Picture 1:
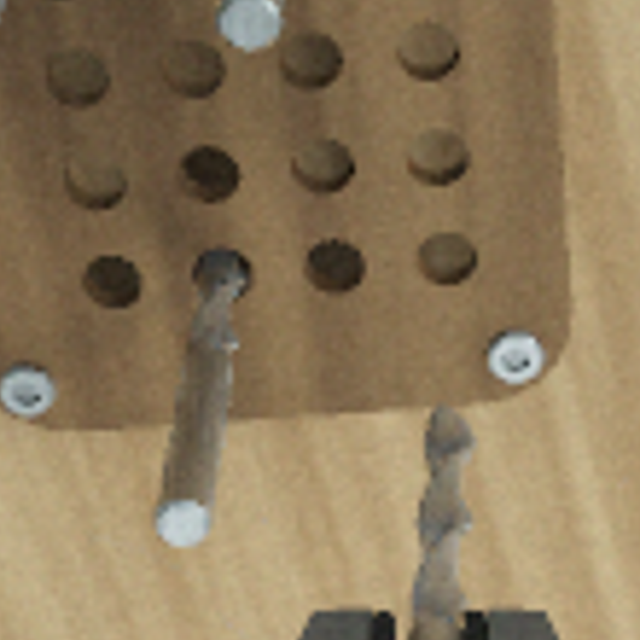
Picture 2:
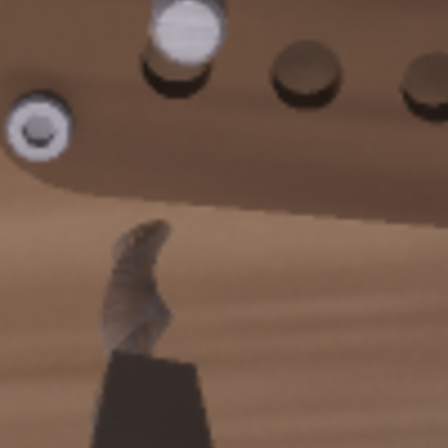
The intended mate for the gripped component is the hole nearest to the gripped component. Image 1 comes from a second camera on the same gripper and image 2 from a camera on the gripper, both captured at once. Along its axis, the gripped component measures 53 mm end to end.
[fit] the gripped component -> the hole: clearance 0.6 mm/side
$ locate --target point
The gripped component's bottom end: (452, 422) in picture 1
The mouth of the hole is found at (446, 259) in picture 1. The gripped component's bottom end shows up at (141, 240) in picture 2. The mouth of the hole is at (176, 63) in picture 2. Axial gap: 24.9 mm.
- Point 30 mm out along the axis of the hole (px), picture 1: (446, 440)
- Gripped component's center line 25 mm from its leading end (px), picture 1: (439, 605)
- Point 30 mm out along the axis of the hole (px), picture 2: (164, 281)
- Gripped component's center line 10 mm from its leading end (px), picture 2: (136, 324)
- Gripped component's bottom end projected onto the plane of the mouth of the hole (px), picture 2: (155, 66)
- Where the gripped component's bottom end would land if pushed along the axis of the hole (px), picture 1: (452, 274)

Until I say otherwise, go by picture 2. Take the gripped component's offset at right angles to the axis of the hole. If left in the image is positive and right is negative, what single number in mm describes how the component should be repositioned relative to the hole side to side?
-1.6 mm

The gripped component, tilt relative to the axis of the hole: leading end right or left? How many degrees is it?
Left, 1 degree

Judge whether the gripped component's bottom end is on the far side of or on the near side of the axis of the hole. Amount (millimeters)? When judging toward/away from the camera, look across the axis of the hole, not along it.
Far side, 0.4 mm
